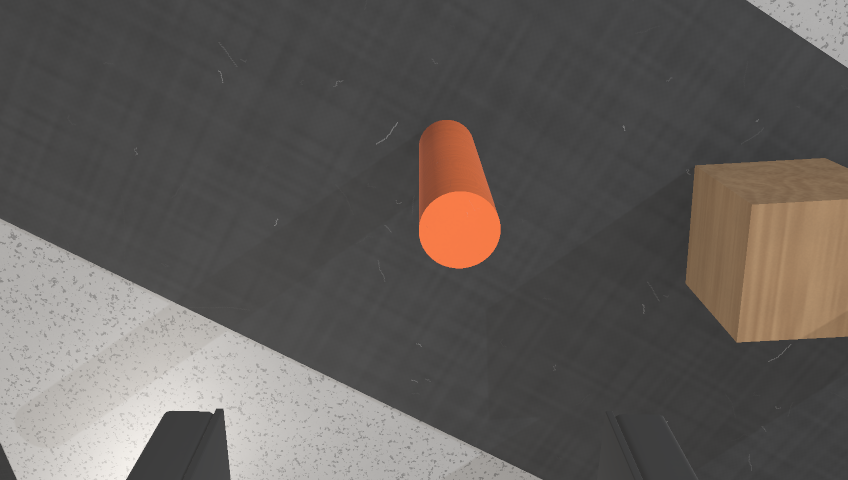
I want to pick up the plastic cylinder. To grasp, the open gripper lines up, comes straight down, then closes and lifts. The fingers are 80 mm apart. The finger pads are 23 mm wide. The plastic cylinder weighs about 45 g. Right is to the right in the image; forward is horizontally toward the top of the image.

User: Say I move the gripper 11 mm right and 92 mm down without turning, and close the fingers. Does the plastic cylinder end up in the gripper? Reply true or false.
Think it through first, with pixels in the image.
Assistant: Open fingertips: [329, 279] and [566, 281]
Their height above the table: 86 mm
Way in: clear.
Between the pads: nothing. They close 2 mm to the side of it.
Answer: false

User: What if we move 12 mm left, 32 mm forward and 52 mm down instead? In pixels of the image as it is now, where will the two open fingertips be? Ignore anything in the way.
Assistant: [221, 232] and [520, 235]

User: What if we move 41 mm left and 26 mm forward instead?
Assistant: [14, 347] and [410, 351]

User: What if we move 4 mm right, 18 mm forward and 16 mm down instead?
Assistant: [257, 342] and [609, 345]

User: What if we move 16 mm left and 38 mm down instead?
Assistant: [202, 363] and [504, 365]

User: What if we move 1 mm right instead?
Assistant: [234, 453] and [605, 455]
